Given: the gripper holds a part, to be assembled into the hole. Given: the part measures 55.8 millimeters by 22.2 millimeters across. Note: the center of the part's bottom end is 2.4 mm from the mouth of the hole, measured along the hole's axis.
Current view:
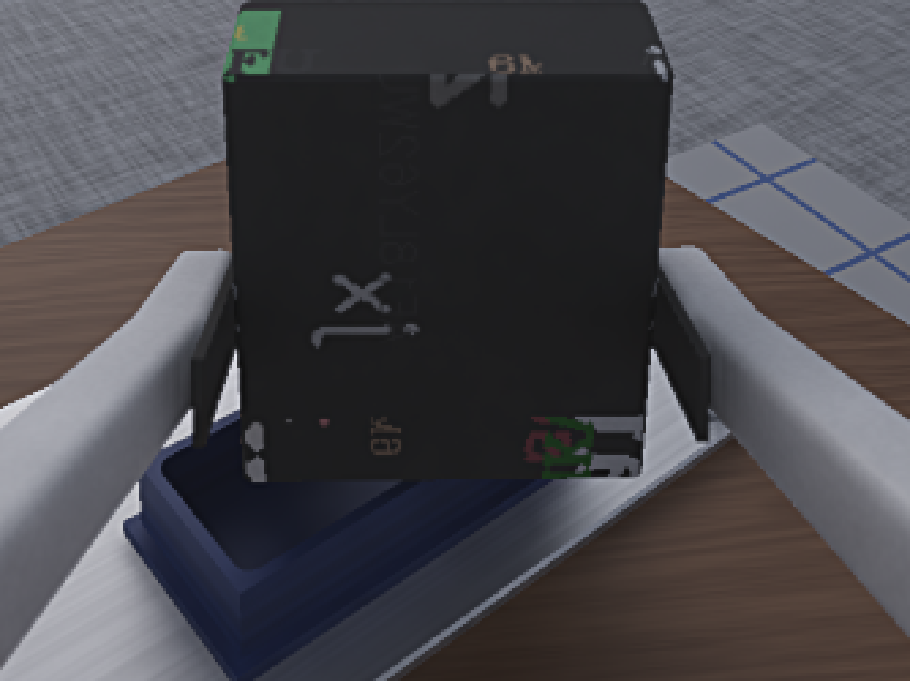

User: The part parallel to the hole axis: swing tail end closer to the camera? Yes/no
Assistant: Yes

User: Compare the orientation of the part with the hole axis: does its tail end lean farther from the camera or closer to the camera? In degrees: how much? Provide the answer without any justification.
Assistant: 1.6° farther

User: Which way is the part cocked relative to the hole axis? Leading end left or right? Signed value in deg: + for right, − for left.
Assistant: 1.2

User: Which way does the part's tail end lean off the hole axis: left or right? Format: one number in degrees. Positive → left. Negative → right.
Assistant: 1.2

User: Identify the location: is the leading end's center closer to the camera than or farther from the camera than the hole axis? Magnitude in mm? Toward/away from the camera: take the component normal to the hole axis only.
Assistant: 3.0 mm closer

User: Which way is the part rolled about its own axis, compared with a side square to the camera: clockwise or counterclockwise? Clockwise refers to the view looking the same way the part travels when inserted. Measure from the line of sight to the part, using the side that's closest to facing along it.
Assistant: Counterclockwise

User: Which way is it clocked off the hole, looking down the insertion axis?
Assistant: Clockwise

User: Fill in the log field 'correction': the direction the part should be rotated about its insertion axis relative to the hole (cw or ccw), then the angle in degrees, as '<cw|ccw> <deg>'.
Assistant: ccw 38.2
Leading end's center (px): (441, 425)
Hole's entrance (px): (366, 421)
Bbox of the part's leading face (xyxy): [247, 374, 638, 482]
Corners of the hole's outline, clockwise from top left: (153, 463), (461, 301), (562, 383), (244, 577)
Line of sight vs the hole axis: 46.1°
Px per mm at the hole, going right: 6.7
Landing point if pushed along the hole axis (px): (441, 438)
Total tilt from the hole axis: 2.0°
